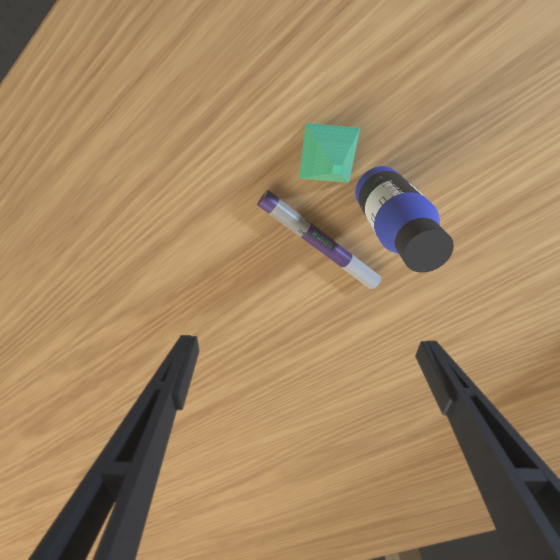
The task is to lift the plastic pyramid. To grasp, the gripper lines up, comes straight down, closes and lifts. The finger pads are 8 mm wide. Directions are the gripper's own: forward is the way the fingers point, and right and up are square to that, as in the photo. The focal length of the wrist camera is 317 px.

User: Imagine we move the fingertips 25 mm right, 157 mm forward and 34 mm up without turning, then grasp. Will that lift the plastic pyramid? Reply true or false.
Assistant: true

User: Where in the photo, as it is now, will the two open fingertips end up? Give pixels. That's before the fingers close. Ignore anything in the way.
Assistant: (272, 156) and (386, 160)
